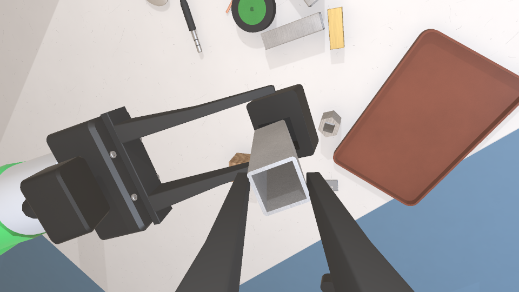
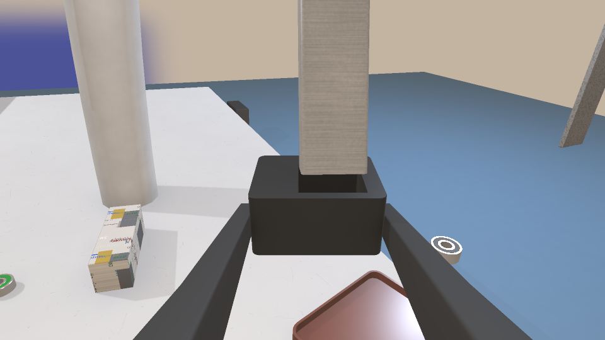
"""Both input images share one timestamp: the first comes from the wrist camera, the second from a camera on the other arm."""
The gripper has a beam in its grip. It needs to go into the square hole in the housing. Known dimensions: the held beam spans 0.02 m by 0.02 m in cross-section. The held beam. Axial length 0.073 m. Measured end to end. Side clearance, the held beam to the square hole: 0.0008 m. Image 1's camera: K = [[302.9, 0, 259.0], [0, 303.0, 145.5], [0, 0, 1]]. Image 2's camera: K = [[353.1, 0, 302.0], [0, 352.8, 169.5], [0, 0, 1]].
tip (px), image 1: (274, 139)
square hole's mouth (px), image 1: (278, 137)
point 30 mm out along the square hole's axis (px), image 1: (264, 155)
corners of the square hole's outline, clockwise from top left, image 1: (257, 125), (289, 117), (300, 149), (268, 156)
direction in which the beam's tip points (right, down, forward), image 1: [0.02, -0.27, 0.96]
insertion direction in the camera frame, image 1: [0.31, -0.36, 0.88]
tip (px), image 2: (330, 170)
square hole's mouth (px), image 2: (330, 177)
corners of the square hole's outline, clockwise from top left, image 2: (298, 164), (357, 164), (367, 192), (297, 192)
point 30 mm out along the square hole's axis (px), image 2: (333, 87)
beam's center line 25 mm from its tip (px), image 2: (330, 91)
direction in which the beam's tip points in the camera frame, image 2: [0.01, 0.99, 0.13]
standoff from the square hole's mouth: 4 mm
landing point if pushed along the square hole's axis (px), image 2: (330, 179)
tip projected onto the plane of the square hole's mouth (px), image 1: (276, 137)

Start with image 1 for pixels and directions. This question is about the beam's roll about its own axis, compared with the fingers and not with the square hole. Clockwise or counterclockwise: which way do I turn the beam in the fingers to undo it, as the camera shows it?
clockwise

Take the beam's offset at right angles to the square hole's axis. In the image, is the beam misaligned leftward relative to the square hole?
Yes

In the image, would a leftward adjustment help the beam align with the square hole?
No

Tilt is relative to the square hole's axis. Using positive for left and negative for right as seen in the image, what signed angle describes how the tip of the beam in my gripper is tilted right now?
16°

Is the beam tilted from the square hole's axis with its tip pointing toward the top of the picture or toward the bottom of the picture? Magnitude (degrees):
6° down

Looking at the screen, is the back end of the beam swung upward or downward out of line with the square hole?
upward

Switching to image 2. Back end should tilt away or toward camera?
toward
